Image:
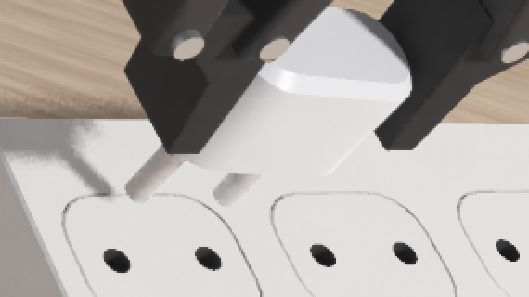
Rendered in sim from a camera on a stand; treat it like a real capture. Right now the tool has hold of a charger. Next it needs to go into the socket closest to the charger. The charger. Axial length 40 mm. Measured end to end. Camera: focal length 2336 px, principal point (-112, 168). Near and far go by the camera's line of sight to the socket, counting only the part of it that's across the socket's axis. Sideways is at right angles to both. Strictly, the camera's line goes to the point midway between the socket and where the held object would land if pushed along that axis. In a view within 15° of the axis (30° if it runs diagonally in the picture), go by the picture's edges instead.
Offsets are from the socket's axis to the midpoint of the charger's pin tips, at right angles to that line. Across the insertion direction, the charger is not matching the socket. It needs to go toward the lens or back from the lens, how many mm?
Back from the lens, 5 mm.
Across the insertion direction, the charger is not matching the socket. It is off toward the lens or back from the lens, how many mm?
Toward the lens, 5 mm.
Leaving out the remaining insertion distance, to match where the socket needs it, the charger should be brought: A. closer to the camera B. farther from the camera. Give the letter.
B
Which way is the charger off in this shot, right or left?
It's off to the left.
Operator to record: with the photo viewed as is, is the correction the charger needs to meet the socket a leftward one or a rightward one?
Rightward
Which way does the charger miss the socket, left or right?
left
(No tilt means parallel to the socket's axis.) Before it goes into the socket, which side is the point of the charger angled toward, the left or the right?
It's angled toward the left.
